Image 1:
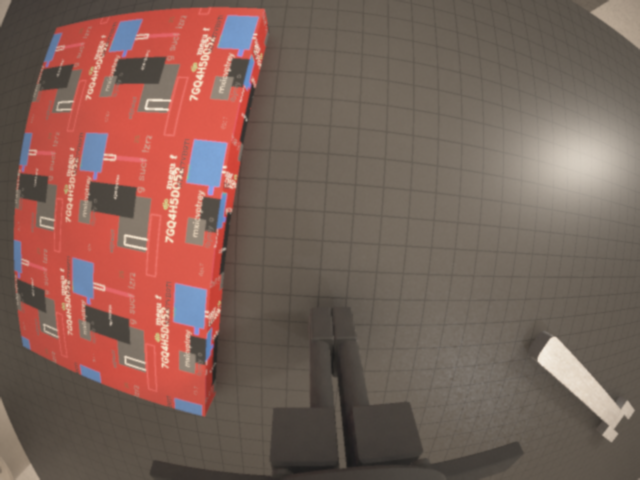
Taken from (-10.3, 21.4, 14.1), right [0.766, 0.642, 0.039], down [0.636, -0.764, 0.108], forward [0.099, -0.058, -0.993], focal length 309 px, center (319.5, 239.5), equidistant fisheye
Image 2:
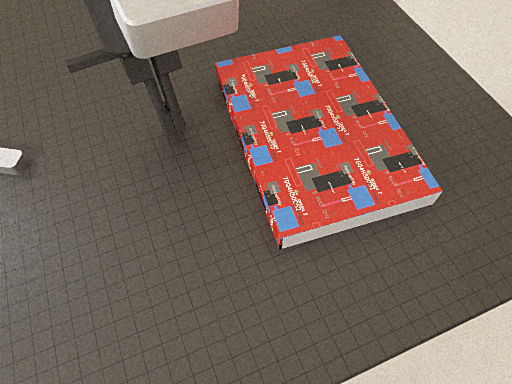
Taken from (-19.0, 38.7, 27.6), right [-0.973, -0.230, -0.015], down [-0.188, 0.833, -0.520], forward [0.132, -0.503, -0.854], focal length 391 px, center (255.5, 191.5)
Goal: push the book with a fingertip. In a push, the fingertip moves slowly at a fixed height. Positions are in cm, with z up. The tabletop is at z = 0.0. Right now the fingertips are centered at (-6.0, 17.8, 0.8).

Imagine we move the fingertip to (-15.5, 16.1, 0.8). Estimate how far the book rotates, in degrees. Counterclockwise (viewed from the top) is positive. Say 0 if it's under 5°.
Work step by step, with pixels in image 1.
The push goes from (330, 328) to (151, 224).
In image 1, it goes mostly left.
The center of mass is at (105, 200).
The push's line passes through the center of mass.
Pushing left, through the center of mass, slides it with almost no turn.
Answer: 0

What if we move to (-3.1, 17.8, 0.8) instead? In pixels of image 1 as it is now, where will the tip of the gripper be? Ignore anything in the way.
(374, 360)

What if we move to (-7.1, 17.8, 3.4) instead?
(311, 336)

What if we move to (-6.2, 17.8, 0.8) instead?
(326, 325)

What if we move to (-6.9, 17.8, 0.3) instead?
(313, 312)
